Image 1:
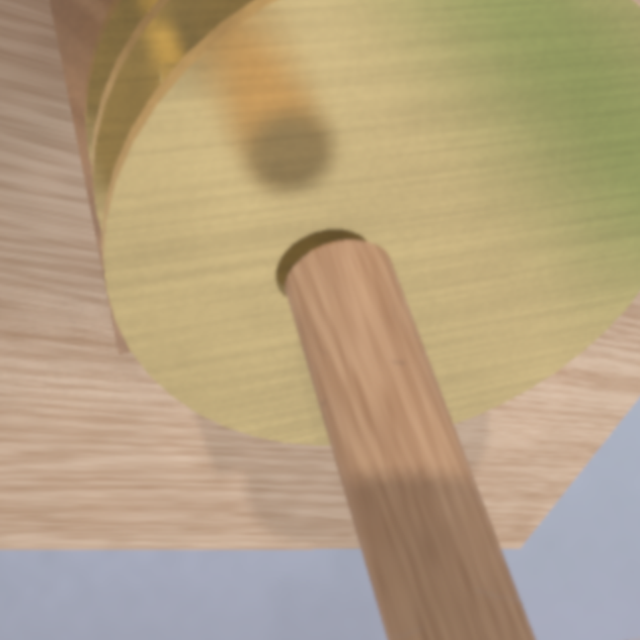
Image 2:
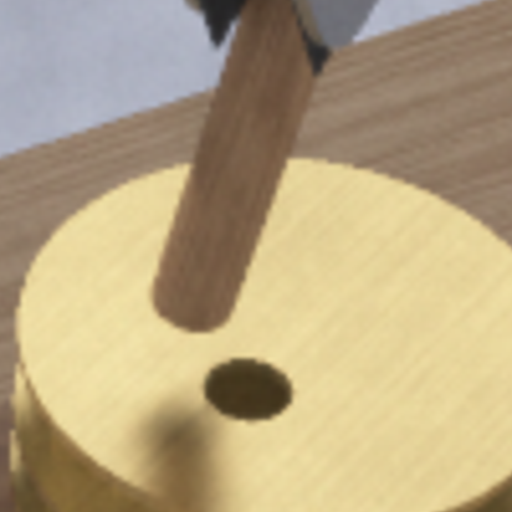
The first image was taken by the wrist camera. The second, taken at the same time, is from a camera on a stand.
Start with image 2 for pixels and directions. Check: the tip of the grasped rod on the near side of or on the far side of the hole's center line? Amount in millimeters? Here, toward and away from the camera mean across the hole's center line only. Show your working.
Image 2: tip at (189, 305), hole at (248, 389)
Image 1: tip at (336, 269), hole at (326, 269)
Let g be the gap along the axis, d the offset away from image 2's camera, and s the offset to the right in image 2
s ≈ -10.1 mm
In image 2 it looks 11.3 mm out along the axis: 0.72 g + 0.7 d + 0.01 s = 11.3
In image 1 it looks 1.1 mm across the axis (right is positive): 0.97 d + 0.24 s = 1.1
Solving: g = 12.3 mm, d = 3.6 mm
So: Far side, 3.6 mm
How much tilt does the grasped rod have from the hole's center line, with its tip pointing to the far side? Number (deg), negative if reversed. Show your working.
Tip at (189, 305)
50 mm back along its center line: (272, 67)
If it were straight, that would be at (219, 40)
The difference has a component of 17.2 px to the near side
At about 4.51 px/mm, that's 17.2 / 4.51 = 3.8 mm
Its back end leans asin(3.8 / 50) = 4° that way, so its tip points to the far side
So: 4
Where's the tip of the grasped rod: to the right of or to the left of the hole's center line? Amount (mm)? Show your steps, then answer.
Tip at (189, 305), hole at (248, 389)
Gap along the axis ≈ 12.3 mm
Pushed straight in, it lands at (183, 364)
Its miss has a component of 67.1 px left
Scale that way ≈ 6.66 px/mm
Offset = 67.1 / 6.66 = 10.1 mm
So: Left, 10.1 mm
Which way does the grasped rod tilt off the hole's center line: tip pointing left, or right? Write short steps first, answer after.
Tip at (189, 305)
50 mm back along its center line: (272, 67)
If it were straight, that would be at (219, 40)
The difference has a component of 56.2 px right
At about 7.36 px/mm, that's 56.2 / 7.36 = 7.6 mm
Its back end leans asin(7.6 / 50) = 9° that way, so its tip points left
So: Left
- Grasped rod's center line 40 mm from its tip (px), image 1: (444, 590)
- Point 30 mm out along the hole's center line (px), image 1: (390, 438)
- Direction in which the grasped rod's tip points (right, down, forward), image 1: [-0.35, -0.75, 0.56]
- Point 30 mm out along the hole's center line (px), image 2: (267, 241)
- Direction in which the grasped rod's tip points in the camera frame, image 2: [-0.13, 0.64, 0.76]
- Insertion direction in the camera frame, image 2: [0.01, 0.72, 0.69]
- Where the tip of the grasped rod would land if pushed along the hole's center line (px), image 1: (312, 207)
